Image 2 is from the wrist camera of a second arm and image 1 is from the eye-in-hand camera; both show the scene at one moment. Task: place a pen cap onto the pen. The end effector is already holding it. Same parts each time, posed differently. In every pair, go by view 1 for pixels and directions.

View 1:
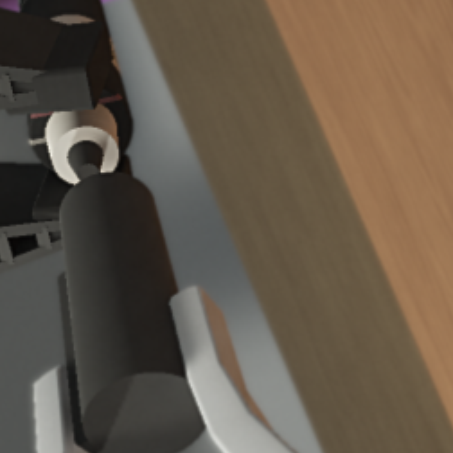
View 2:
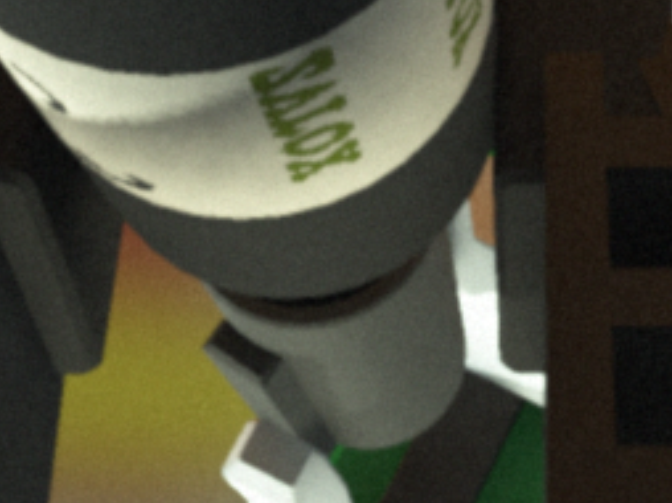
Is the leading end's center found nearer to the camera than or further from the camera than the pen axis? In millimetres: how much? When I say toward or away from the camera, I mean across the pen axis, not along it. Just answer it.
Further, 2.4 mm
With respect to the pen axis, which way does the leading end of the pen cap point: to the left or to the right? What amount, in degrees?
0°
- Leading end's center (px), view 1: [107, 213]
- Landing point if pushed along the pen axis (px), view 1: [101, 182]

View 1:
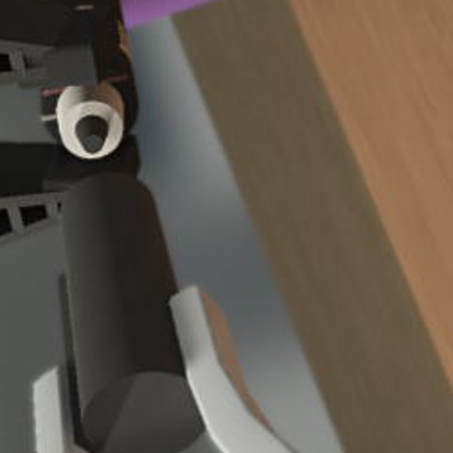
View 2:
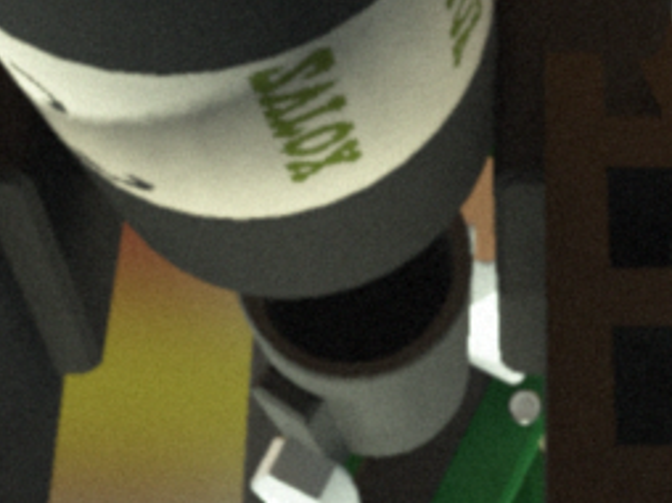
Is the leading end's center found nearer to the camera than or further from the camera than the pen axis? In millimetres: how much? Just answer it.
Further, 0.6 mm
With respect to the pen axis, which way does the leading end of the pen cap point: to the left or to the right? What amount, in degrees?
Left, 3°
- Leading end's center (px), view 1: [108, 213]
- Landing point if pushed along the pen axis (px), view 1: [101, 146]
